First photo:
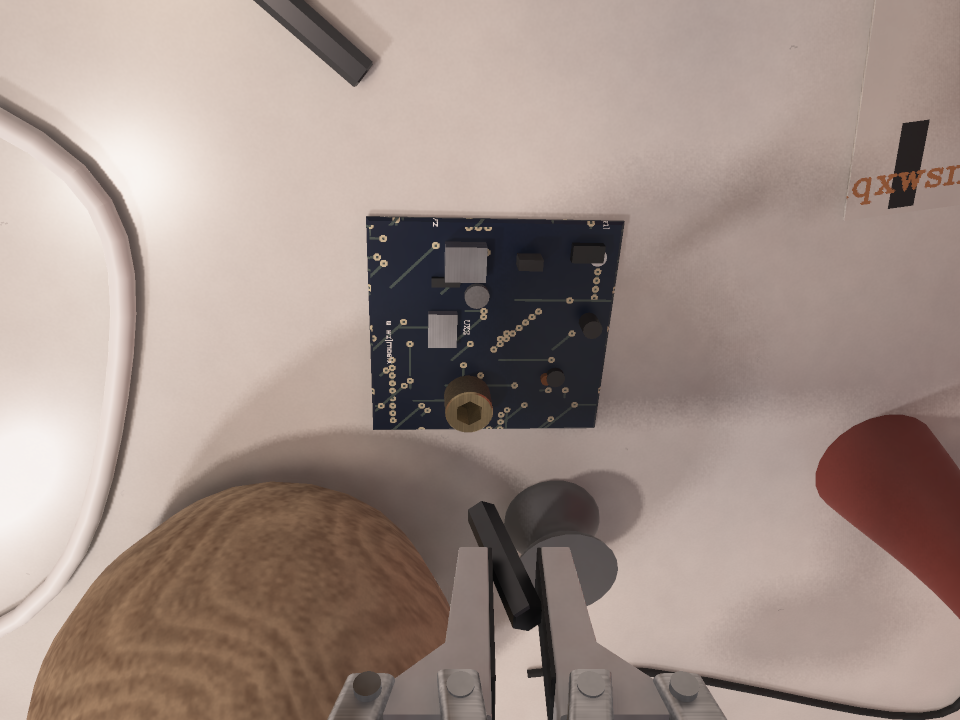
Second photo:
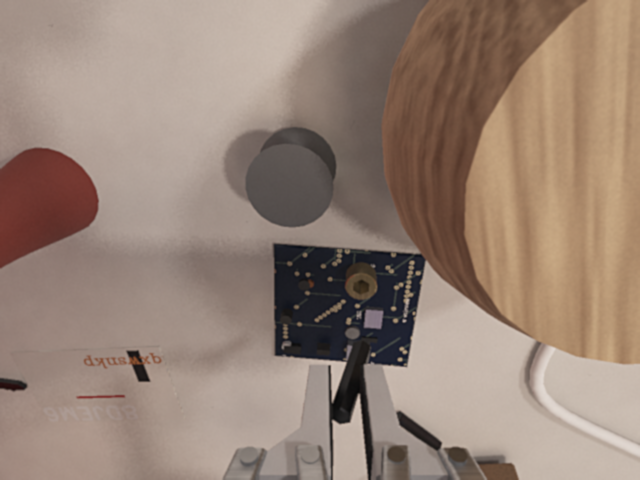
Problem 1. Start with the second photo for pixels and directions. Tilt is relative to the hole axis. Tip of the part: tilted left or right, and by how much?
Right by 12°
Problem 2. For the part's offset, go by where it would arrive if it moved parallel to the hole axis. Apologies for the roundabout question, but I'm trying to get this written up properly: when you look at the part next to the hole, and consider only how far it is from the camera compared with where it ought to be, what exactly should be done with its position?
Move it farther from the camera
